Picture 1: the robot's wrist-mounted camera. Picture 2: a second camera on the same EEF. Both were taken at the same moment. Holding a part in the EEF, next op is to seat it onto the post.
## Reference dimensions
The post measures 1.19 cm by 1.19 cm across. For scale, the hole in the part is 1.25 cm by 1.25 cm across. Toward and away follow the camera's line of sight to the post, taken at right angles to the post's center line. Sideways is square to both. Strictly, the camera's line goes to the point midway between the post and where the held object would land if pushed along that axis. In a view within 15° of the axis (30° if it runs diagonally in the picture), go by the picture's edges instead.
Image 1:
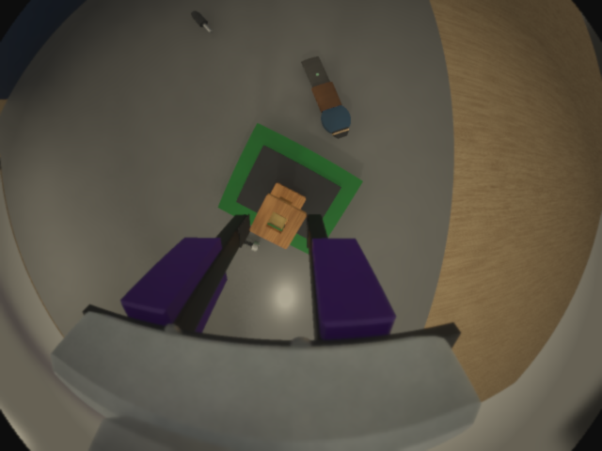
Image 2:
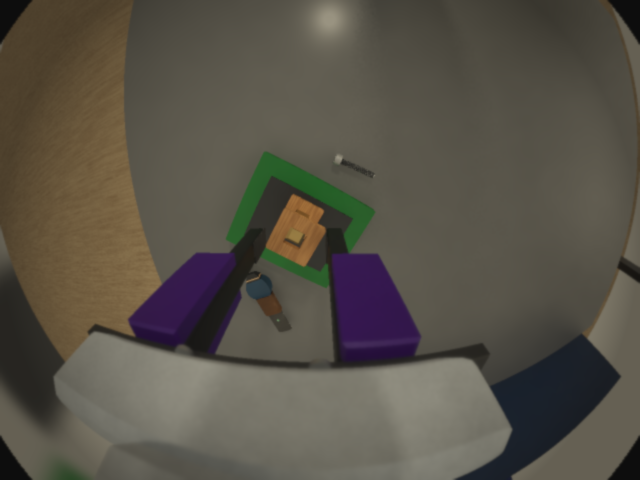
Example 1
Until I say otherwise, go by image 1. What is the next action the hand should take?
It's lined up and straight, so slide it straight on.
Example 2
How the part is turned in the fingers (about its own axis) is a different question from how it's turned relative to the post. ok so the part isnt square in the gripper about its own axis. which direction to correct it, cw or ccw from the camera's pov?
ccw
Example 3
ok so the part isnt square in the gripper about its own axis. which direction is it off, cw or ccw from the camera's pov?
cw
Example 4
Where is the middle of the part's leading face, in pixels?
(277, 220)
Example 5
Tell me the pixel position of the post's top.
(278, 220)
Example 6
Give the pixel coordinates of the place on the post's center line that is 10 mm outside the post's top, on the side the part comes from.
(276, 224)
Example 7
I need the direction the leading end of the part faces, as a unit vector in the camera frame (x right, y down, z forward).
[0.00, -0.35, 0.94]
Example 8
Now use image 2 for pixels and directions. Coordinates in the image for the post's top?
(295, 235)
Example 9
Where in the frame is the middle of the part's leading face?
(295, 236)
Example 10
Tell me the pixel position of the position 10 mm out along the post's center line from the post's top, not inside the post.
(294, 241)
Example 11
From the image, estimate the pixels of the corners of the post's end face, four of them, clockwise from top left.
(293, 228), (303, 233), (298, 243), (288, 238)
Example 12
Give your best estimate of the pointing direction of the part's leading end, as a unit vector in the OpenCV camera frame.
[0.00, -0.35, 0.94]
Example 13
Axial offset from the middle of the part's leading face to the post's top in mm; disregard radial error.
1 mm
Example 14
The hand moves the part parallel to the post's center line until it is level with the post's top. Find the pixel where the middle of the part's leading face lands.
(295, 236)
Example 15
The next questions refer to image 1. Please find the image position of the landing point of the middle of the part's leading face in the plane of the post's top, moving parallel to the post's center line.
(278, 220)
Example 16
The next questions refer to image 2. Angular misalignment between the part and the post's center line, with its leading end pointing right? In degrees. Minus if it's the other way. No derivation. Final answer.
1.0
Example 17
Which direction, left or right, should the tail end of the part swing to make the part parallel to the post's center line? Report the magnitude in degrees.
Right, 1.0°
